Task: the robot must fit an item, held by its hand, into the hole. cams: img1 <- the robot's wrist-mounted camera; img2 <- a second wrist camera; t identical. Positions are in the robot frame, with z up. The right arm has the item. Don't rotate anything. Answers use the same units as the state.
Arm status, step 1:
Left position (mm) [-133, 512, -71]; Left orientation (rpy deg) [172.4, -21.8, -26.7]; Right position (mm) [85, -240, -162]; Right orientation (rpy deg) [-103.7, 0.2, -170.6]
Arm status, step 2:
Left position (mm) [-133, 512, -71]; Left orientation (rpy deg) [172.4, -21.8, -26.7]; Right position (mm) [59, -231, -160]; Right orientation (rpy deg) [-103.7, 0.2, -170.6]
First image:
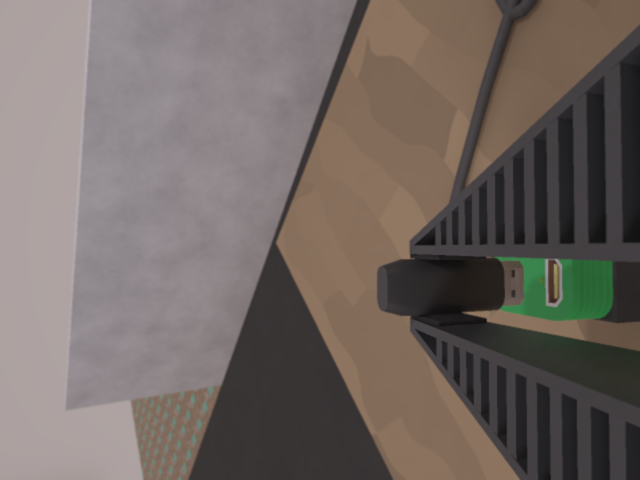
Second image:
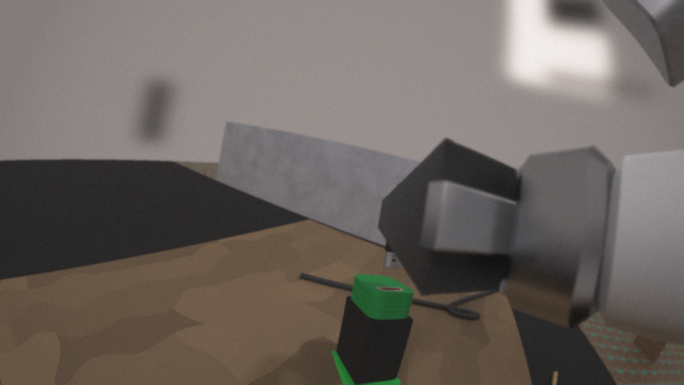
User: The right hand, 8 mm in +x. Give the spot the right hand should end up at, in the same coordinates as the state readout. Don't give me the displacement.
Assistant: [67, -231, -160]
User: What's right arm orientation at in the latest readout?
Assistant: [-103.7, 0.2, -170.6]
